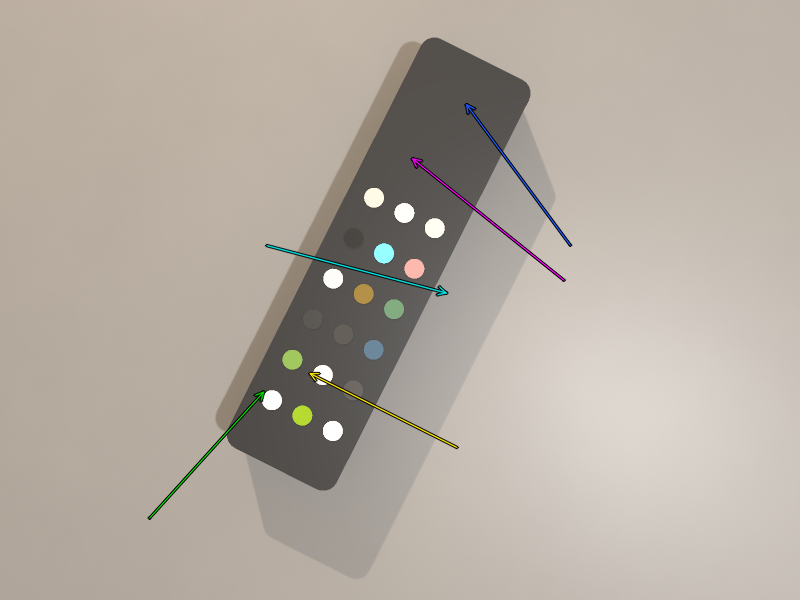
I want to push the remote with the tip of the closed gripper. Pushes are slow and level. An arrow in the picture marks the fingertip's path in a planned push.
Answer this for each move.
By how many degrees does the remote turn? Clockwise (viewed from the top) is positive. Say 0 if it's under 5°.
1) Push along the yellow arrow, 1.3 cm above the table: 23
